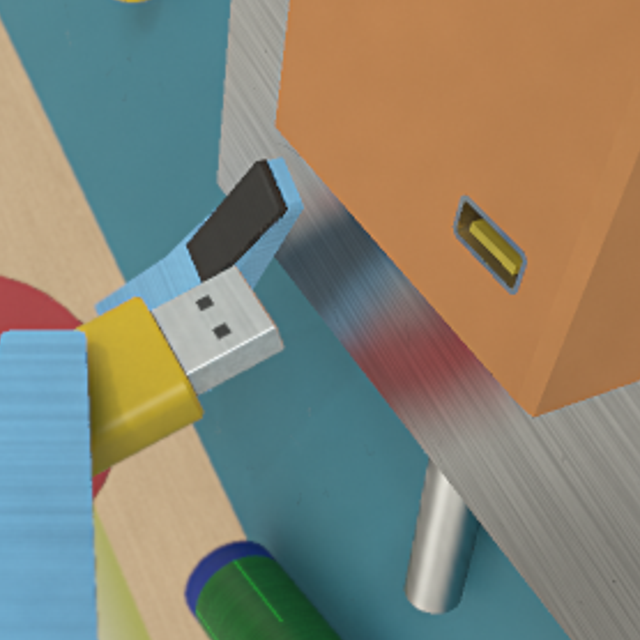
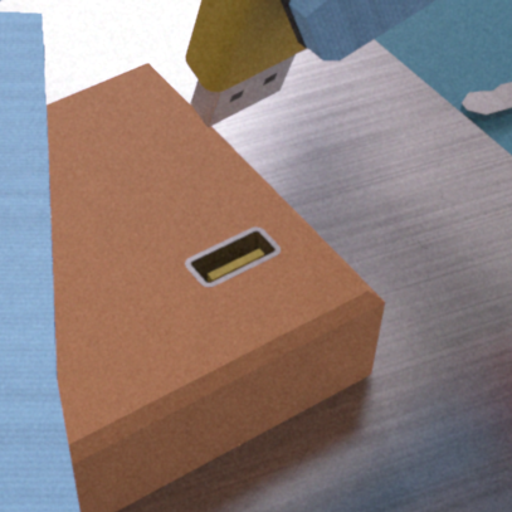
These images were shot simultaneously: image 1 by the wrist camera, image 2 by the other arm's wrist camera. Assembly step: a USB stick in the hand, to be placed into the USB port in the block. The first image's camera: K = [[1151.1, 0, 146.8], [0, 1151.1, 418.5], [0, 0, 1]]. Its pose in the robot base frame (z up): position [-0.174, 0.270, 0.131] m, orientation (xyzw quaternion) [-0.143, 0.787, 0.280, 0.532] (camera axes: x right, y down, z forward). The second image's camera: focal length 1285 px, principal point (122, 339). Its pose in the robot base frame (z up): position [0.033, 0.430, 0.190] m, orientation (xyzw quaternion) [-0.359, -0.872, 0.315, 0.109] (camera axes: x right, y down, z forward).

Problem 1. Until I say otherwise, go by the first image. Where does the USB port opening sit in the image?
(488, 244)

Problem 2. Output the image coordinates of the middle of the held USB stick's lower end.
(260, 306)

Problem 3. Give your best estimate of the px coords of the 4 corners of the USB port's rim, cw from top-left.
(464, 198), (523, 258), (513, 290), (455, 231)

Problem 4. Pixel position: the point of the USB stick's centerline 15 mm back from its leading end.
(150, 365)

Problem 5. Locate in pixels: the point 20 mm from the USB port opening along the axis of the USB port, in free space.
(352, 284)

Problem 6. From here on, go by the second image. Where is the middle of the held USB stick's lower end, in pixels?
(235, 96)

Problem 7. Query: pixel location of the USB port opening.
(233, 256)

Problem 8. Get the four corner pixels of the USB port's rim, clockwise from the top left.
(188, 262), (257, 229), (277, 250), (207, 284)

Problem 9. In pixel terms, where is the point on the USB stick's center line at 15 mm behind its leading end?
(259, 33)

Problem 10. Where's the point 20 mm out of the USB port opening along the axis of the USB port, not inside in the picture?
(237, 160)

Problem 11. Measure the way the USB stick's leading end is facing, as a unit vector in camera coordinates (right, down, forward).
[-0.11, 0.34, 0.93]

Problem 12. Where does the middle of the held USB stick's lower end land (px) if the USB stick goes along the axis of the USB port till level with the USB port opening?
(228, 260)

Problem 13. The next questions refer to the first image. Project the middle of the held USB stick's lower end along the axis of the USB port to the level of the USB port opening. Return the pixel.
(483, 240)

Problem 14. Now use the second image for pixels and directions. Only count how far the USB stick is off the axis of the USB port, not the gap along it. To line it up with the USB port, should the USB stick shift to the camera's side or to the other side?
the other side

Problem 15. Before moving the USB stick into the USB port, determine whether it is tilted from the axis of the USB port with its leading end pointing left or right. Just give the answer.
left

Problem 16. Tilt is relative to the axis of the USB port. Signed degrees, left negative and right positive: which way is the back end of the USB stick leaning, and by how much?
+9.9°

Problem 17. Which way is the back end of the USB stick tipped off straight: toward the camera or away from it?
The back end is tipped toward the camera.

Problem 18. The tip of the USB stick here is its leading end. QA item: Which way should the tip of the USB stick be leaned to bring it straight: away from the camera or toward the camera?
The tip should be leaned 18.2° toward the camera.

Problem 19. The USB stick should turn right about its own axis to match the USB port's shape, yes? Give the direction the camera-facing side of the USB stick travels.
no

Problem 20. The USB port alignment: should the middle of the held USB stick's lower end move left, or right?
right

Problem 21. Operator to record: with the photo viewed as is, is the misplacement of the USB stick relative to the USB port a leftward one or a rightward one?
Leftward

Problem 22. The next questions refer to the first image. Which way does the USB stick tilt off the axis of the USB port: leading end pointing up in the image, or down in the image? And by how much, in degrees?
11.9° up

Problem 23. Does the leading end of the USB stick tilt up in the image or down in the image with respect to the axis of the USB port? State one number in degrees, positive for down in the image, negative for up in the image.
-11.9
